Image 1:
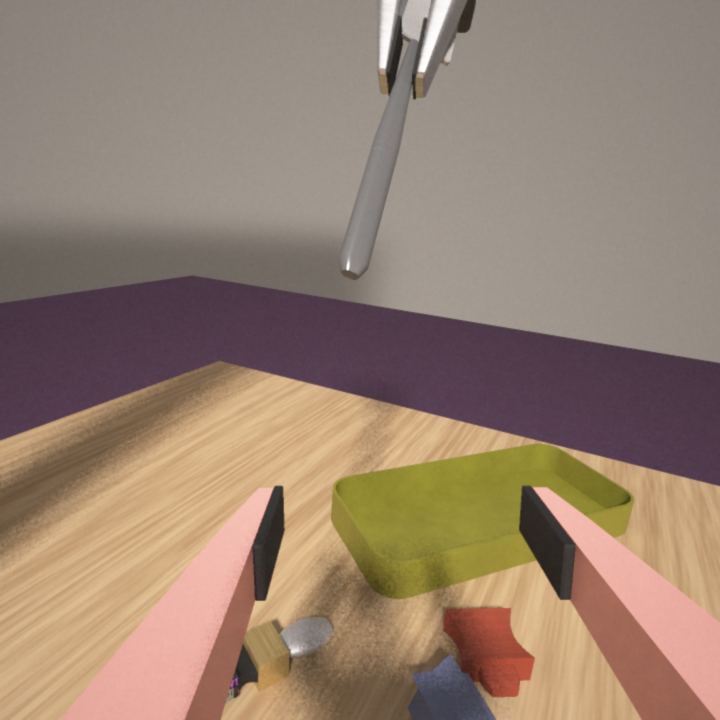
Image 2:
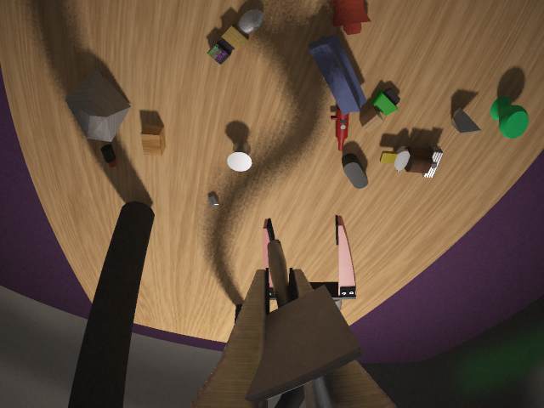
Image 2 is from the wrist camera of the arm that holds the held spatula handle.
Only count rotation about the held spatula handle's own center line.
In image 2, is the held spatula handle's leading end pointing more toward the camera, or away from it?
away

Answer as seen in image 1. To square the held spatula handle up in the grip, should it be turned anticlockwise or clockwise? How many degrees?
28.5° anticlockwise
